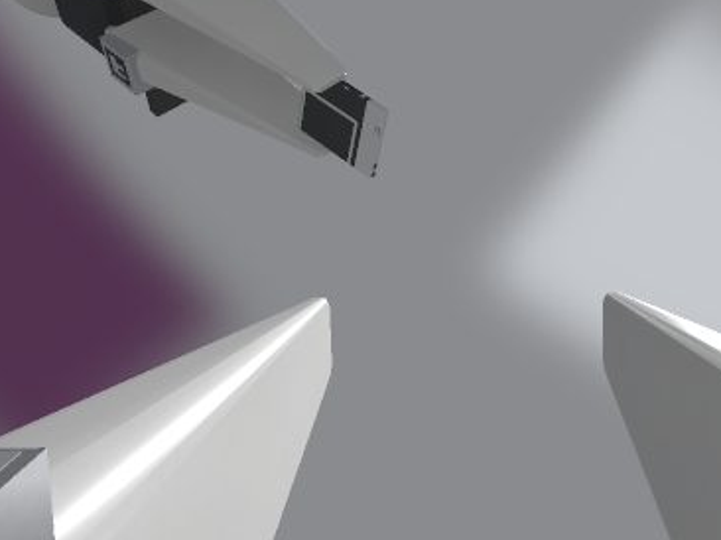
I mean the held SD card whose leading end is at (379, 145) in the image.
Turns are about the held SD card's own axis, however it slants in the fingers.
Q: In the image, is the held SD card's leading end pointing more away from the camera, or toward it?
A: toward

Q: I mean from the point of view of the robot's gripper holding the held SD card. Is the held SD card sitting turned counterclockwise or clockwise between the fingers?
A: counterclockwise

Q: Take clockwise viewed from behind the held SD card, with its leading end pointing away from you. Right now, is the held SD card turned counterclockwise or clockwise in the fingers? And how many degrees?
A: counterclockwise, 13°

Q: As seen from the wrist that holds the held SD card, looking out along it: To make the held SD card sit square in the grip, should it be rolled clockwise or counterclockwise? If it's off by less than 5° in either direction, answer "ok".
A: clockwise
